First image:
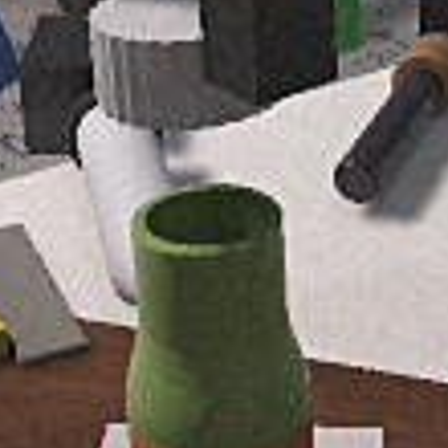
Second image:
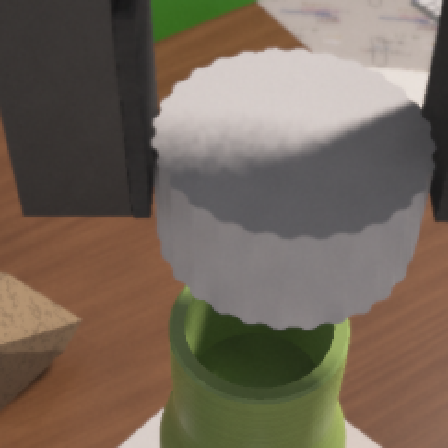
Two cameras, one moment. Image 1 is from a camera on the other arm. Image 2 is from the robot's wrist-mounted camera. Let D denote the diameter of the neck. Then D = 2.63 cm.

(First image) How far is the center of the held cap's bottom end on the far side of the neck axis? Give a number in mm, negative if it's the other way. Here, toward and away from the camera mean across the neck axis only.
3
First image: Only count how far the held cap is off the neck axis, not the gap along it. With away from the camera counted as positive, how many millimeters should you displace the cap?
-3 mm
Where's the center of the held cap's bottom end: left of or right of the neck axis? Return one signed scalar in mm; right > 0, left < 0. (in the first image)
-1
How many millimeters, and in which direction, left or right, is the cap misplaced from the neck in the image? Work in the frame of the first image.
1 mm, left
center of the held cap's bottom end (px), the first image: (192, 92)
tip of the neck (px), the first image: (206, 215)
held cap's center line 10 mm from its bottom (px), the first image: (187, 37)
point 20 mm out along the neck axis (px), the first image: (199, 107)
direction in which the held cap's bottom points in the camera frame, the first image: [0.07, 0.96, 0.27]
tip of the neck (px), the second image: (259, 324)
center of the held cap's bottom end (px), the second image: (286, 224)
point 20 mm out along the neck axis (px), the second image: (264, 230)
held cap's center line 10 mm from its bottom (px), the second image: (292, 166)
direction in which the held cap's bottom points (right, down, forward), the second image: [0.01, 0.65, 0.76]
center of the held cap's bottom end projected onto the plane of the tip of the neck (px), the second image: (278, 327)
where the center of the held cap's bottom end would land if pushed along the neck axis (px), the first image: (200, 209)
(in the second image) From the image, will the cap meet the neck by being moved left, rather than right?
Yes
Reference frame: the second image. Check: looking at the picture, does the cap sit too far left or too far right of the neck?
Too far right
